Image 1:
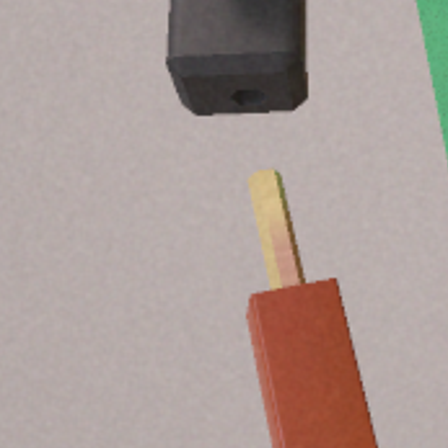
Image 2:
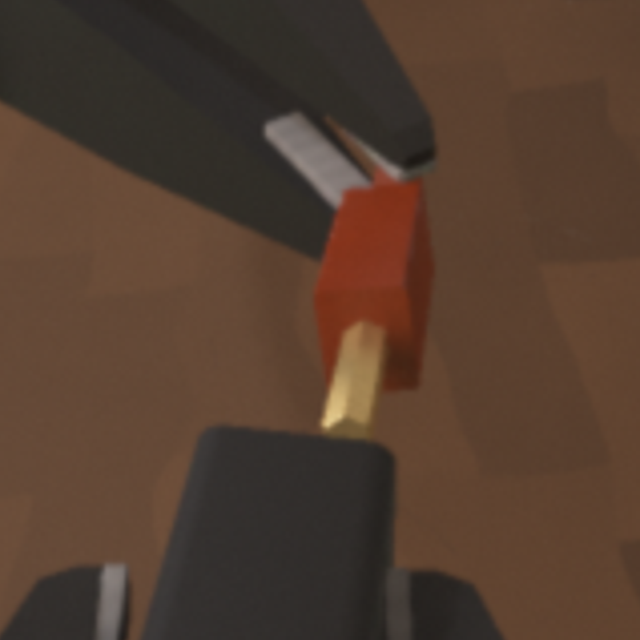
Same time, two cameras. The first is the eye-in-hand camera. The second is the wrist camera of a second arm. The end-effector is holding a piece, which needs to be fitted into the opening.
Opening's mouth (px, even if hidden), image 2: (311, 514)
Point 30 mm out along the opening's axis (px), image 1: (245, 366)
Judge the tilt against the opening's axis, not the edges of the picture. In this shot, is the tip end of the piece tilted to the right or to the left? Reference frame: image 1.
It's tilted to the left.
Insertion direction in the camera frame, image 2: [-0.13, 0.41, -0.90]
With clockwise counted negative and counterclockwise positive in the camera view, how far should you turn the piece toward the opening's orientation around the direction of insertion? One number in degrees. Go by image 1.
+10°
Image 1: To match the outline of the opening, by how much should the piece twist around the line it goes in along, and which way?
Anticlockwise, 10°.
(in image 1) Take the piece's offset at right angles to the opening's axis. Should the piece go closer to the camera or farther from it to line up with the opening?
Closer
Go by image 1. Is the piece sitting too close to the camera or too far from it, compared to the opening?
Too far
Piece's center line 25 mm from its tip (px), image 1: (313, 400)
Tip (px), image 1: (264, 175)
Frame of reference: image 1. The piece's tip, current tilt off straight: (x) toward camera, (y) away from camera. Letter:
y
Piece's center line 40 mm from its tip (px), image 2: (393, 210)
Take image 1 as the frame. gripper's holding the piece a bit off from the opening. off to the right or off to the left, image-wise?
to the right
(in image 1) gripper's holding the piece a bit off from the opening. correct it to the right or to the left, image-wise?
to the left
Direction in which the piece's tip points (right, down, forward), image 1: [-0.27, -0.85, 0.45]
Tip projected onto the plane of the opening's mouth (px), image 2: (330, 534)
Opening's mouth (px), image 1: (249, 97)
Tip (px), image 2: (347, 437)
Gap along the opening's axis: 9 mm
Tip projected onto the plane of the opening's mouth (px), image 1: (264, 102)
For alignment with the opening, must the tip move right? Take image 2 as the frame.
No
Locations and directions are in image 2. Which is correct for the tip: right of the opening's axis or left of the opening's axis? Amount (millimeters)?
Right, 1 mm
